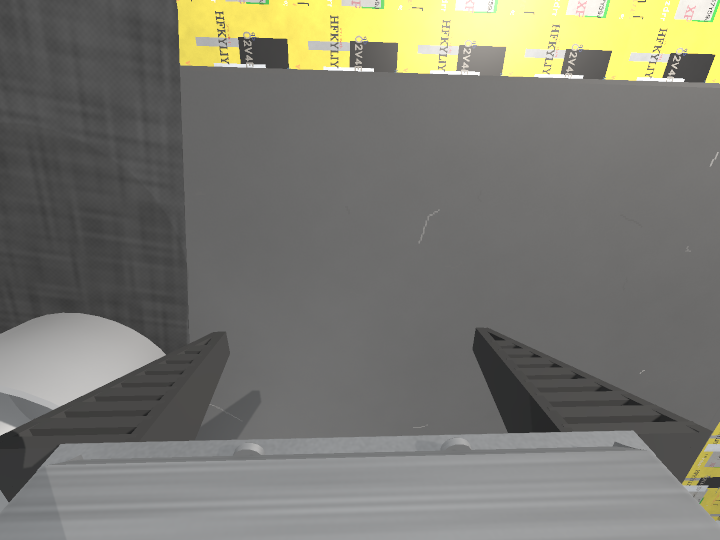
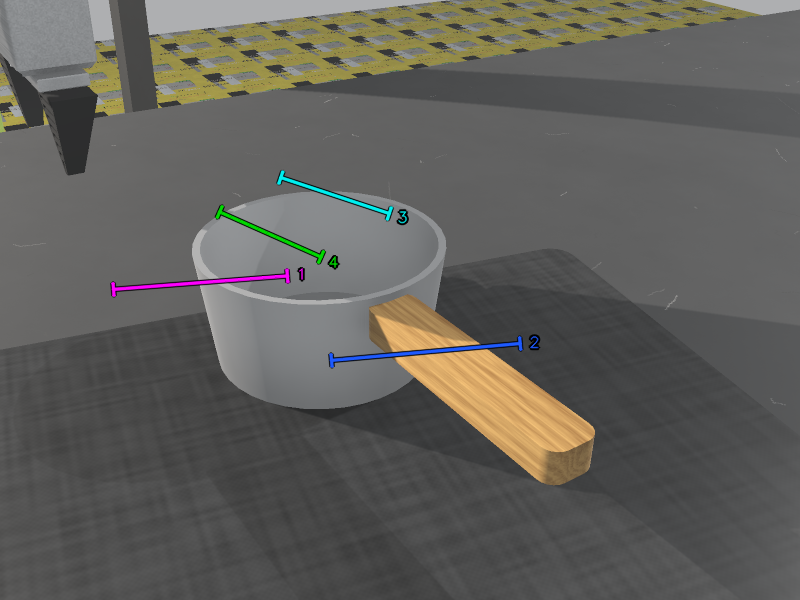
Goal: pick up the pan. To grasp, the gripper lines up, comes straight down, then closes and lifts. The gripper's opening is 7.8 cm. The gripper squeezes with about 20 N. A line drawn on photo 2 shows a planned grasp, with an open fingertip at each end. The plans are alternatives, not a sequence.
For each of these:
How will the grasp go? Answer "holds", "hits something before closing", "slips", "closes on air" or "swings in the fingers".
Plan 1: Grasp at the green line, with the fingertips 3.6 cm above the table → swings in the fingers
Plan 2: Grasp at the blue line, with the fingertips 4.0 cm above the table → swings in the fingers
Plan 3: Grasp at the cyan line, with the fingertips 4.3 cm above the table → closes on air
